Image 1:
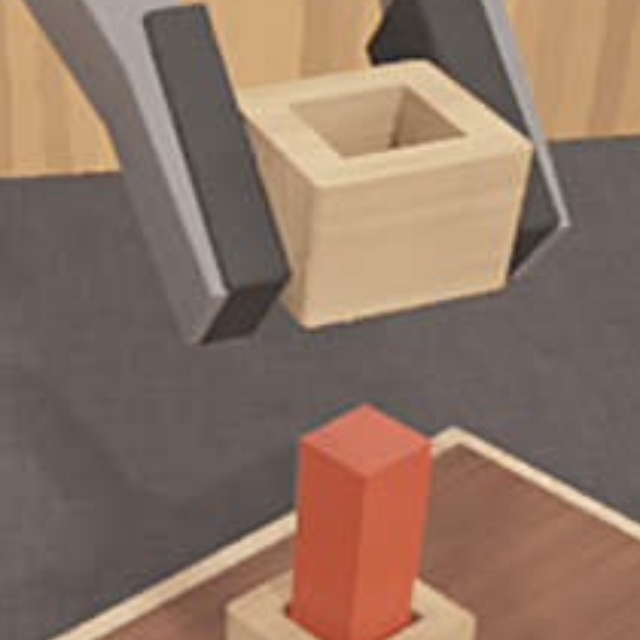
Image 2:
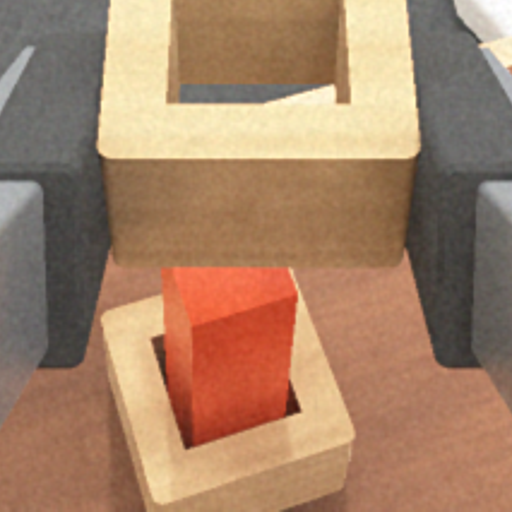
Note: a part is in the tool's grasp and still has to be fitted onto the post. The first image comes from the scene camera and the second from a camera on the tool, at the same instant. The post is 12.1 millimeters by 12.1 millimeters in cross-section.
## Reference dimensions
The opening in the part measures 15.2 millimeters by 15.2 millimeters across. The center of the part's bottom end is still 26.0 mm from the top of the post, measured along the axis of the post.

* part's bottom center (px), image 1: (356, 256)
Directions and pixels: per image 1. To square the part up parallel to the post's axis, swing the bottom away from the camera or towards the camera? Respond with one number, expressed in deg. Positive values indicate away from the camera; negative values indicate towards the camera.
-2
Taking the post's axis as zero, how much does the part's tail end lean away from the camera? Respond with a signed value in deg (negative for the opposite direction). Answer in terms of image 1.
-2
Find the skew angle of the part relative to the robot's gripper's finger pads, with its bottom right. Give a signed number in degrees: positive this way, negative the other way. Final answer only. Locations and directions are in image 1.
0
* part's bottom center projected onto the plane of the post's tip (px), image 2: (250, 277)
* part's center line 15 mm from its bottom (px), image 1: (372, 137)
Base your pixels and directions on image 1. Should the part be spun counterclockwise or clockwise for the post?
Counterclockwise
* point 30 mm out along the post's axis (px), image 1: (385, 227)
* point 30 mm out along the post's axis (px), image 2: (231, 107)
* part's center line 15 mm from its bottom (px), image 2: (258, 48)
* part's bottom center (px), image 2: (257, 148)
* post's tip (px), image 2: (227, 261)
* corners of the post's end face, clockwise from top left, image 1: (300, 438), (365, 405), (432, 442), (366, 477)
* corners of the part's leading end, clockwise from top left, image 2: (129, 42), (384, 42), (404, 270), (111, 270)
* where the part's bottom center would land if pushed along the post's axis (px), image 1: (342, 437)
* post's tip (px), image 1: (365, 440)
